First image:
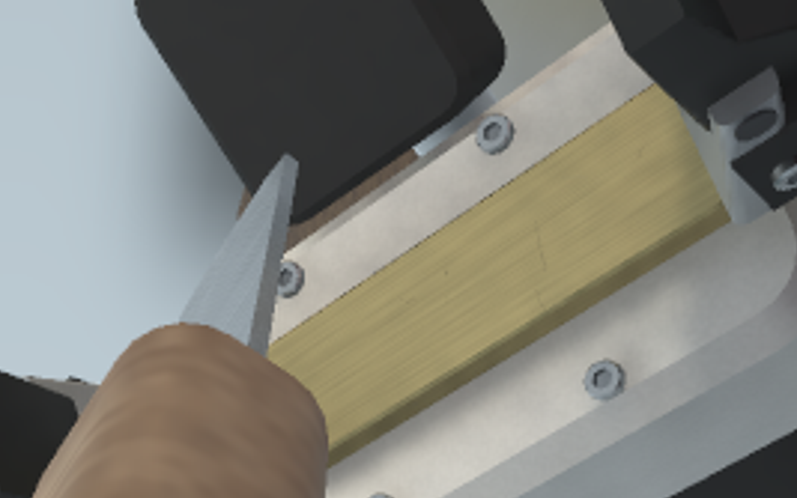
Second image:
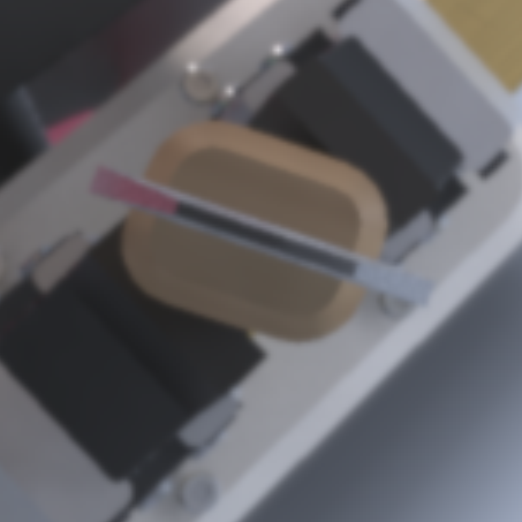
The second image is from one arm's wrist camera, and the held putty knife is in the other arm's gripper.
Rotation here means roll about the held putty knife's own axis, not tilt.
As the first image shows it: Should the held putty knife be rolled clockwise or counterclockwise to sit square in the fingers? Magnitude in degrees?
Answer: counterclockwise, 27°
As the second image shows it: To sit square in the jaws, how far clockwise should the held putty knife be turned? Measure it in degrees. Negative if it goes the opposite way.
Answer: 27
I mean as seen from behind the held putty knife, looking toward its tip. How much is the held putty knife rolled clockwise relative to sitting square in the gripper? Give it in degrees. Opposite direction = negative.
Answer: 27
